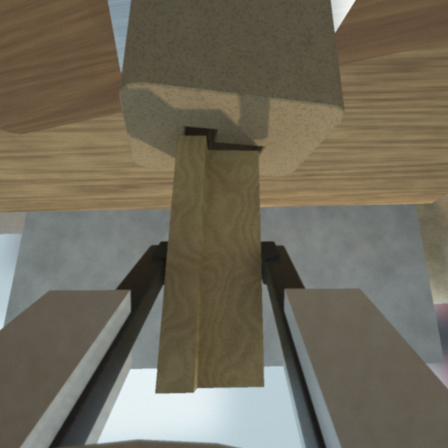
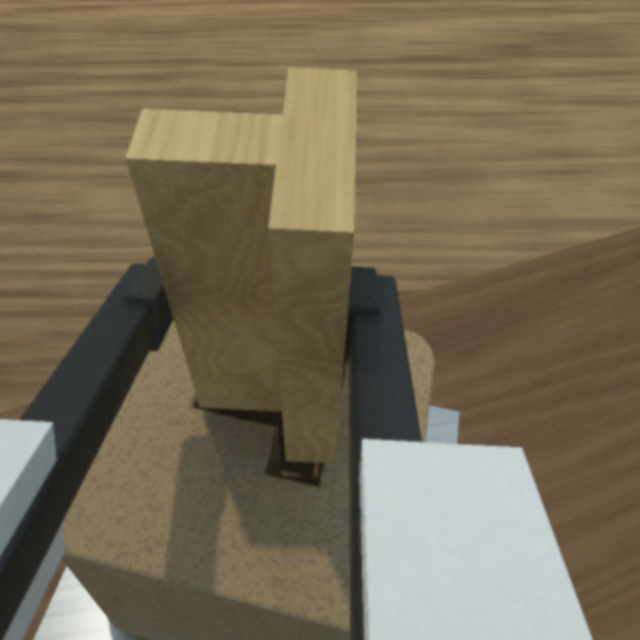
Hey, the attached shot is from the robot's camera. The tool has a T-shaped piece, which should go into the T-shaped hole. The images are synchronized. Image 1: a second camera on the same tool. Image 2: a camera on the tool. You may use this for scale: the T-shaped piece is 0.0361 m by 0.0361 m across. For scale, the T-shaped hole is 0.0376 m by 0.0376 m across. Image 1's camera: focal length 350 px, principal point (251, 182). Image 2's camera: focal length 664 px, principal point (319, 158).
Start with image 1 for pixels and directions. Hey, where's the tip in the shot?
(220, 156)
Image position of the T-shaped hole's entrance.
(222, 149)
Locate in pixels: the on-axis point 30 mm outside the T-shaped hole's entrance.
(222, 209)
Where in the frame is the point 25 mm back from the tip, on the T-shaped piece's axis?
(219, 204)
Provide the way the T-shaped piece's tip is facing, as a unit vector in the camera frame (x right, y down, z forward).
[-0.01, -0.91, 0.42]
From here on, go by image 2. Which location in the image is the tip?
(270, 389)
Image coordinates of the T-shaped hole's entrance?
(266, 399)
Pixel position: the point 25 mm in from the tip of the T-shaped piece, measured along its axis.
(265, 345)
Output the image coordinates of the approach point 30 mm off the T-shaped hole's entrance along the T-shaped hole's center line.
(259, 337)
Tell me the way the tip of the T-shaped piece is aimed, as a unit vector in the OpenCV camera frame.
[-0.01, 0.68, 0.73]
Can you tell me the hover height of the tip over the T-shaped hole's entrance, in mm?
3.1
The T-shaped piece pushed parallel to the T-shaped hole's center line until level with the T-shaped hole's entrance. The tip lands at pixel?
(270, 395)
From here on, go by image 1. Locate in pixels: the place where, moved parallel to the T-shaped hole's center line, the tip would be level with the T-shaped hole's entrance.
(220, 150)
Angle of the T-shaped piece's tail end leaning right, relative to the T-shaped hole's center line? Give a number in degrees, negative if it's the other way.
-1
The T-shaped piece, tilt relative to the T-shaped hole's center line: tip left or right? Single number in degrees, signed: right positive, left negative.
1
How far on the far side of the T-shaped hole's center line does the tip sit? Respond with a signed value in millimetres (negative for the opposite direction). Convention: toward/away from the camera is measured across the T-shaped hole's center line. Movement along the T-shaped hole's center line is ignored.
1.1
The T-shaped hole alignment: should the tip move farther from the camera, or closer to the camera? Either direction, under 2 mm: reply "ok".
ok
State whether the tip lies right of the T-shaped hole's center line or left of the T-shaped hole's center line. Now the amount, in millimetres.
1.1 mm left
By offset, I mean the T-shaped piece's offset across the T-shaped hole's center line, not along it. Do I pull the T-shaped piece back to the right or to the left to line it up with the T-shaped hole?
right
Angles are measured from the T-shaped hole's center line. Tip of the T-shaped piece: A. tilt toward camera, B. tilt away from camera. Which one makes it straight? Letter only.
A
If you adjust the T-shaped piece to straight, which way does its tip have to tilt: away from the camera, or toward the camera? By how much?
Toward the camera, 5 degrees
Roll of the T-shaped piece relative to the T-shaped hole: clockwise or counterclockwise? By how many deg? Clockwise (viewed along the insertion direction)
10° counterclockwise
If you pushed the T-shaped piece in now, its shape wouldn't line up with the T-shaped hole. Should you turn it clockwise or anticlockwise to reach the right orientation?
Turn it clockwise.
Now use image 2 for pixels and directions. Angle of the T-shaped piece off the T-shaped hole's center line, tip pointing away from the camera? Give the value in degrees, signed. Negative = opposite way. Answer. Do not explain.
5
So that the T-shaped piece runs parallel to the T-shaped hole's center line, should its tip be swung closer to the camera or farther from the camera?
Closer
